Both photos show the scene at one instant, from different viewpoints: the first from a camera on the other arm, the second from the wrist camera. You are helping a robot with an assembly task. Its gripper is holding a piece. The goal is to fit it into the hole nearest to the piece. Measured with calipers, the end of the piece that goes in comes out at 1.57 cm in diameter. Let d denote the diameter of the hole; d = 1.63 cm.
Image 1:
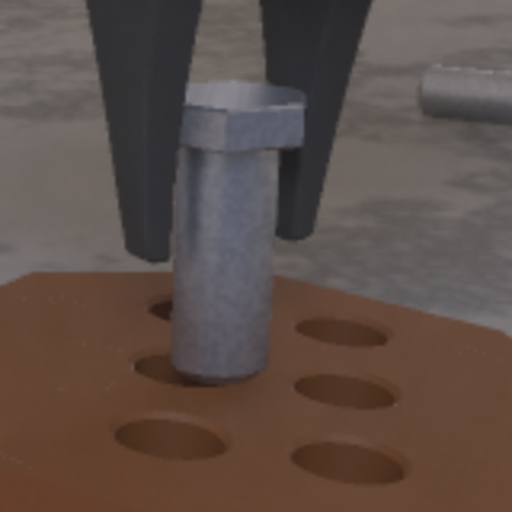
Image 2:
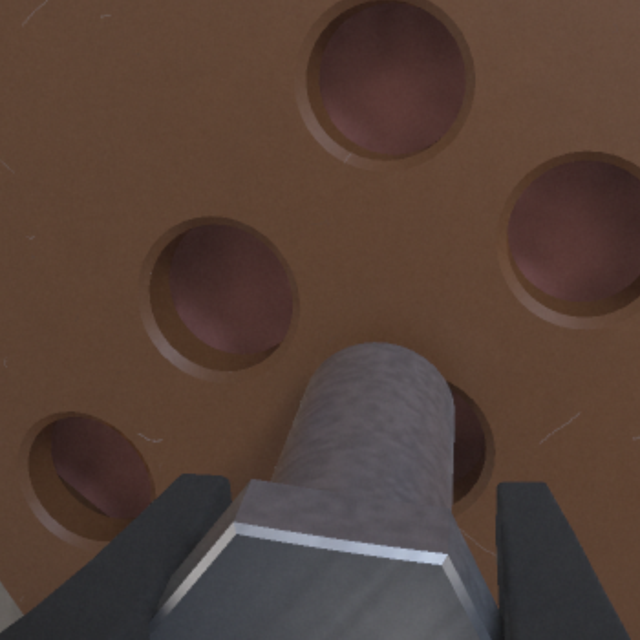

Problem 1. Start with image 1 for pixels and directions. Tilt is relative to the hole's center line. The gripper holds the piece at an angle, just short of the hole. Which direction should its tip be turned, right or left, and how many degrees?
Left, 5 degrees
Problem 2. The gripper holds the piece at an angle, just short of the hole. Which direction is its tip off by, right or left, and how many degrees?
Right, 5 degrees
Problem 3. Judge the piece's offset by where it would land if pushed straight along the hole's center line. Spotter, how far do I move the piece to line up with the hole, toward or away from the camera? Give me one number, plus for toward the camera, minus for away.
-3 mm
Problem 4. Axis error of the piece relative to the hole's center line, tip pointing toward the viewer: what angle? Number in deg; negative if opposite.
1
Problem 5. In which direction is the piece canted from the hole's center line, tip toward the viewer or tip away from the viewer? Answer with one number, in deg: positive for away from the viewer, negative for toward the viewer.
-1
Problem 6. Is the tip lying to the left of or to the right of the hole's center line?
Right
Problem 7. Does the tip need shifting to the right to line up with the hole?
No
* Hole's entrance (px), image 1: (184, 366)
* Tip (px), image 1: (219, 372)
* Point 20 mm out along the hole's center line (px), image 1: (199, 248)
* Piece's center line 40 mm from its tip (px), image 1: (229, 124)
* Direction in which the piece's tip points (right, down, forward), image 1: [0.00, 0.93, 0.37]
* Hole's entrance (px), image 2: (409, 451)
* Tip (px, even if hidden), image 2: (380, 404)
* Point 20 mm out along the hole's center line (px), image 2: (383, 539)
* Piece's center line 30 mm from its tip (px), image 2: (348, 562)
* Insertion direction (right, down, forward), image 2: [0.06, -0.11, 0.99]
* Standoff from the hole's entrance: 1 mm
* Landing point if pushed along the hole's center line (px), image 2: (381, 402)
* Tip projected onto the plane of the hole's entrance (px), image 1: (218, 376)
